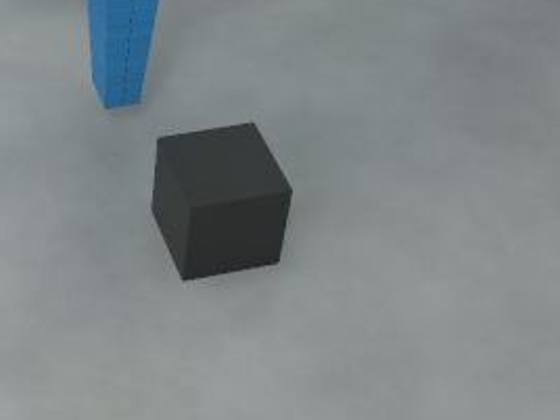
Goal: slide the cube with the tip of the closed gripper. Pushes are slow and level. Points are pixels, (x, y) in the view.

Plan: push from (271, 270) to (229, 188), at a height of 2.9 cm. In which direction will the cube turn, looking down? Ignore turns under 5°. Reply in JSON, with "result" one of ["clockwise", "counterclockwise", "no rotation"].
{"result": "no rotation"}
